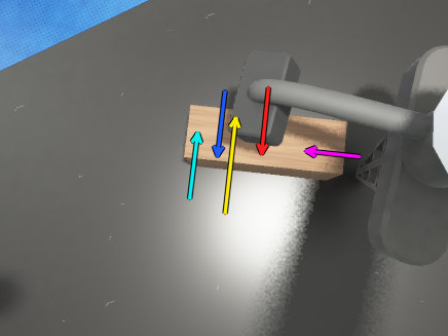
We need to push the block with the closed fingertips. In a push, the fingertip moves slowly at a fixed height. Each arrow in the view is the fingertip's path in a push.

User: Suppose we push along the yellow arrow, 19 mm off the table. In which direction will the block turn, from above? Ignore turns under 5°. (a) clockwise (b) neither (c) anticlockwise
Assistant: a

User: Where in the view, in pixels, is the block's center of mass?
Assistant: [263, 145]

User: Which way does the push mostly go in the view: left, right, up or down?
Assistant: up

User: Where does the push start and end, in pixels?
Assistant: From [225, 212] to [235, 118]
